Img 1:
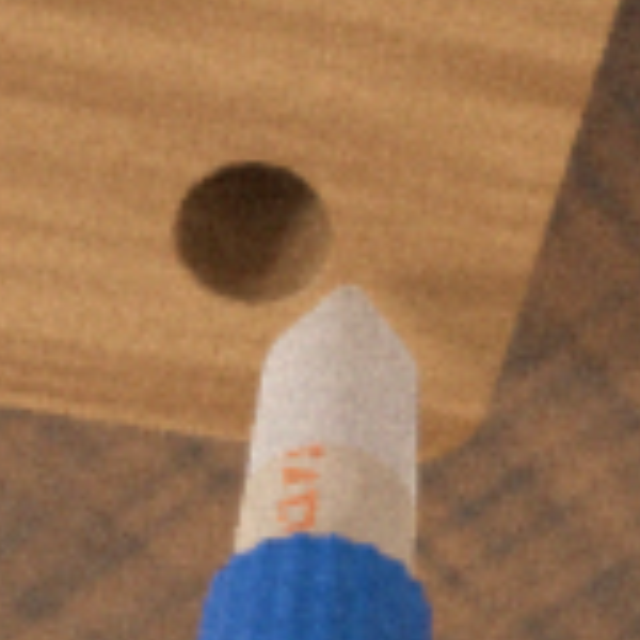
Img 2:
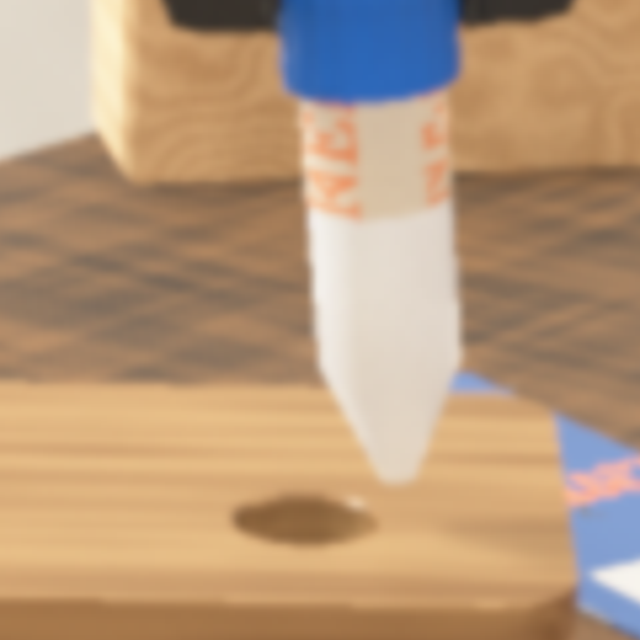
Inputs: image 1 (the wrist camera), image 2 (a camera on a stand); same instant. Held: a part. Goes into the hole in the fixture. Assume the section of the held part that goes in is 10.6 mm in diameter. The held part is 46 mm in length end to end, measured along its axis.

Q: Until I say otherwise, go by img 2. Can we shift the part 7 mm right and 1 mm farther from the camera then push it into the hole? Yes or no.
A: No. That move goes the wrong way. Tilt the part's rear end 5.1° right and 2.7° farther from the camera, pivoting on its tip. Shift the part 7 mm left and 1 mm farther from the camera. Then push it straight in.
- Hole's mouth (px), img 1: (255,237)
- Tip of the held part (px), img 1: (348,301)
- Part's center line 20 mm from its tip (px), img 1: (331,485)
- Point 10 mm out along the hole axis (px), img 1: (255,316)
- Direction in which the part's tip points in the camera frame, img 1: [0.04, -0.73, 0.68]
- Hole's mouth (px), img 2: (306,519)
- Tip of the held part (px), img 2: (398,476)
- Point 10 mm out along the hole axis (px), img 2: (308,396)
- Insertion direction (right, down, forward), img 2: [0.00, 0.94, 0.35]
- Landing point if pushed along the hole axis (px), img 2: (396,527)
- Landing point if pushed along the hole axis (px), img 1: (346,270)
